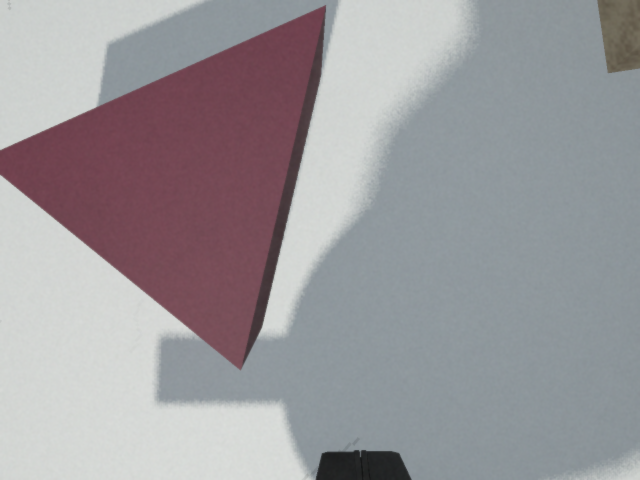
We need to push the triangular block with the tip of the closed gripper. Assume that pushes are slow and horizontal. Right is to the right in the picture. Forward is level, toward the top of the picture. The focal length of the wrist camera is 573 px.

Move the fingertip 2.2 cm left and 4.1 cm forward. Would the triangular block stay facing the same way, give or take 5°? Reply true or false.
false

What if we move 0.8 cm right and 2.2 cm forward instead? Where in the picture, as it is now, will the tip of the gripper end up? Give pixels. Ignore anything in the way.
(397, 351)
